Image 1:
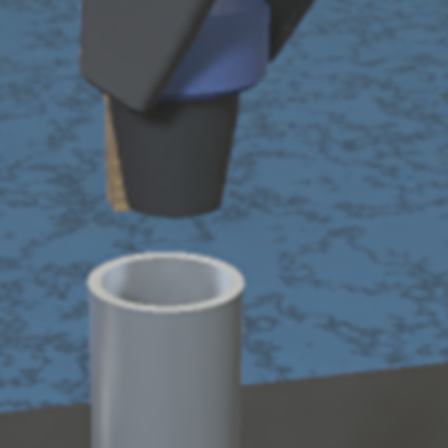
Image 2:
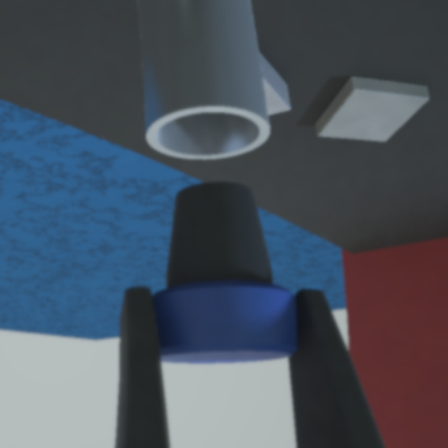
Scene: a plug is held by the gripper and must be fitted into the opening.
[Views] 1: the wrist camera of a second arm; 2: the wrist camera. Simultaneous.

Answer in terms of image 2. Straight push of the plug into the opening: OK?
Not yet. Move the plug 1.2 mm further from the camera. Then push it straight in.
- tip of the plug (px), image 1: [173, 202]
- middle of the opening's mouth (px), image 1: [165, 280]
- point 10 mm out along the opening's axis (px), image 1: [166, 210]
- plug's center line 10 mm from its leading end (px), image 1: [174, 128]
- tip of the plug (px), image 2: [214, 195]
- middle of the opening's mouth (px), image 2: [208, 135]
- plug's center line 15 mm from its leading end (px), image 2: [219, 285]
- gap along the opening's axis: 11.4 mm
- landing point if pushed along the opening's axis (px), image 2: [209, 132]
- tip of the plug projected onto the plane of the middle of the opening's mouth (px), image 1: [173, 282]
